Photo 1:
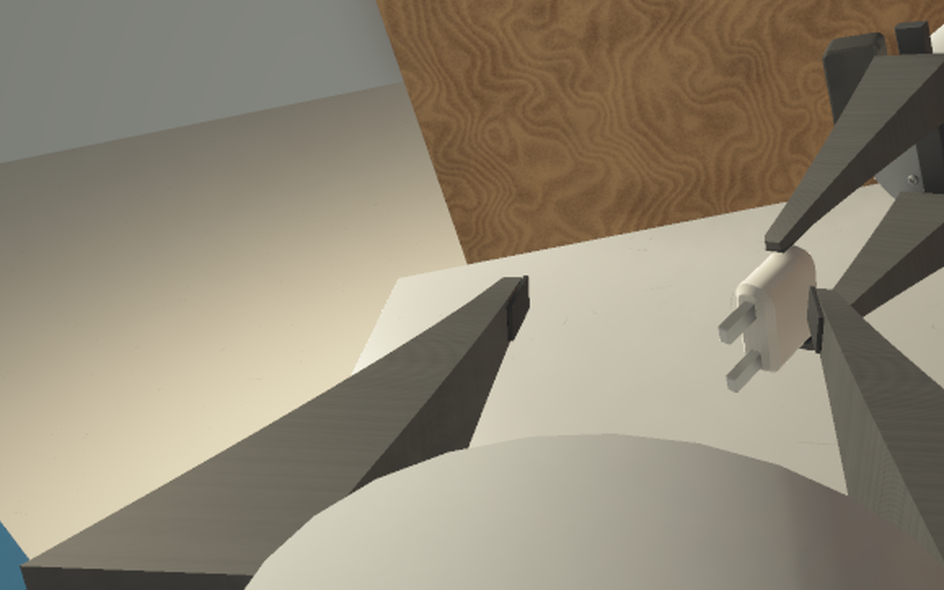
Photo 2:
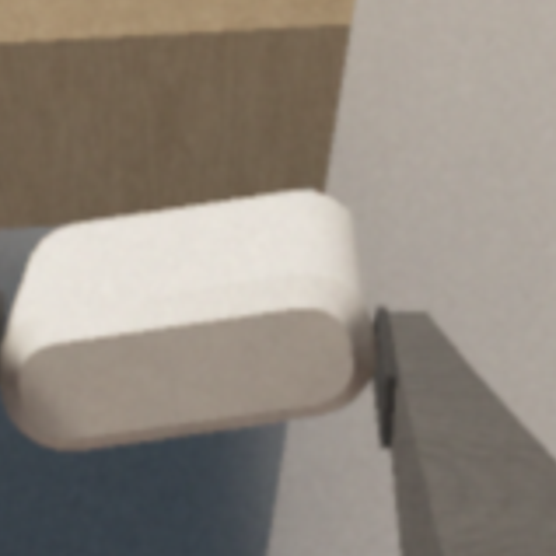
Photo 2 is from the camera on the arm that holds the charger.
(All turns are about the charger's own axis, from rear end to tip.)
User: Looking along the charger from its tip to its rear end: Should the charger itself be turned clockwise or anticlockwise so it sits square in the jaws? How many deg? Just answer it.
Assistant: anticlockwise, 11°

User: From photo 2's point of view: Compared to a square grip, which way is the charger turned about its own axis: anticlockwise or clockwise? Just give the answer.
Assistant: anticlockwise
